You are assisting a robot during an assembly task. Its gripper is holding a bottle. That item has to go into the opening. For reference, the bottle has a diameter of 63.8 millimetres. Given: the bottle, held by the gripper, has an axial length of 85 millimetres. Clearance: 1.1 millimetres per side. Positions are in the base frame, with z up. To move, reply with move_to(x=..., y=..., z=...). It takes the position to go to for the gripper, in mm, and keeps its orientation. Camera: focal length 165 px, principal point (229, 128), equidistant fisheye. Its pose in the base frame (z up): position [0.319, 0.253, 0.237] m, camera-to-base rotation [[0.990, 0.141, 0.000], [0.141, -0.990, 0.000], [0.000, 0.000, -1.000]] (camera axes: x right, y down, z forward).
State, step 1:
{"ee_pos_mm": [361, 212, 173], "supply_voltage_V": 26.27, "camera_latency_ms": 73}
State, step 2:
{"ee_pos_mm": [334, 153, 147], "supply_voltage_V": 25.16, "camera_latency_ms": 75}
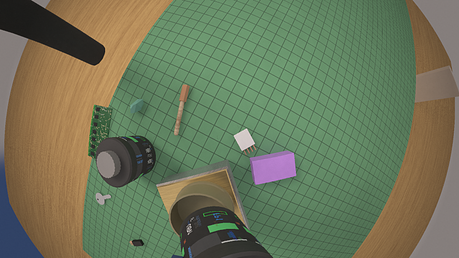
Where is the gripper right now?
[334, 153, 147]
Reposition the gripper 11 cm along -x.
move_to(x=224, y=153, z=147)
